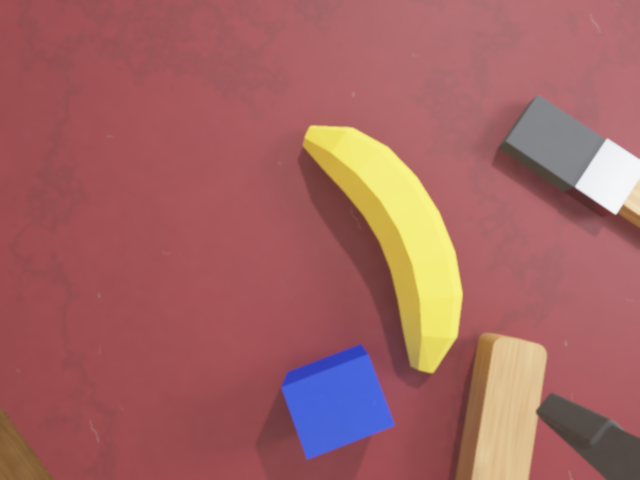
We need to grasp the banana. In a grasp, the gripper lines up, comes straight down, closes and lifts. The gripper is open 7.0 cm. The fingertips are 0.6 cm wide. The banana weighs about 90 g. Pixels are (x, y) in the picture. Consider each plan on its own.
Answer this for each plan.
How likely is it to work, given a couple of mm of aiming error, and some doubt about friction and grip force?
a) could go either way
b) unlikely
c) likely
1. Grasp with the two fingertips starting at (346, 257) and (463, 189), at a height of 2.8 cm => a
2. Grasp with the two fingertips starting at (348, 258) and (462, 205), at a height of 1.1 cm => c
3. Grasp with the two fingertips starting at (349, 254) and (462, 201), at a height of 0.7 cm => c
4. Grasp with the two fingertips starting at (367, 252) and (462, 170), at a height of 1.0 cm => c
